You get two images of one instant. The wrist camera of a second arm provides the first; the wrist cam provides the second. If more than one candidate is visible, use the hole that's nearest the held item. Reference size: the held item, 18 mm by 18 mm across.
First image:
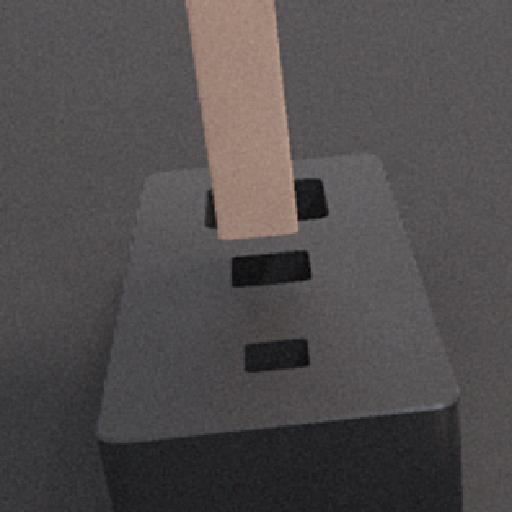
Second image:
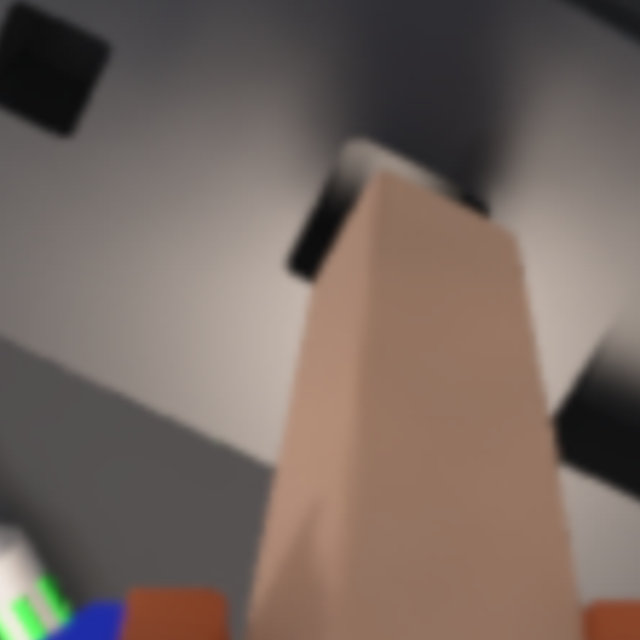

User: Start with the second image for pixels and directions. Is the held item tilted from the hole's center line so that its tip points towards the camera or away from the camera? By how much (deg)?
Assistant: 0 degrees
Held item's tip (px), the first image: (258,222)
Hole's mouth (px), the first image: (270,268)
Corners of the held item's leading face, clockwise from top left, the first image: (219,212), (294,205), (298,232), (219,240)
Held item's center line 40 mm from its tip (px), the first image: (236,47)
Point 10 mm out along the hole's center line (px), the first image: (265,228)
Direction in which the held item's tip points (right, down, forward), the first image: [0.05, 0.85, 0.53]
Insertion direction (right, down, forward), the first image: [0.05, 0.85, 0.53]
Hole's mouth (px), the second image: (386,238)
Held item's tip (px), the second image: (413,269)
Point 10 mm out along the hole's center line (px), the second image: (384,268)
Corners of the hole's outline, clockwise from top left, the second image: (351,133), (496,207), (419,339), (278,270)
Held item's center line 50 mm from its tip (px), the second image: (409,492)
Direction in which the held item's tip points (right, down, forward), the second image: [0.05, -0.44, 0.90]
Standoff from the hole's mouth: 0.011 m
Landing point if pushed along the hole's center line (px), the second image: (414,237)
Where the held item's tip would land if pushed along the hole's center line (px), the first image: (263,264)
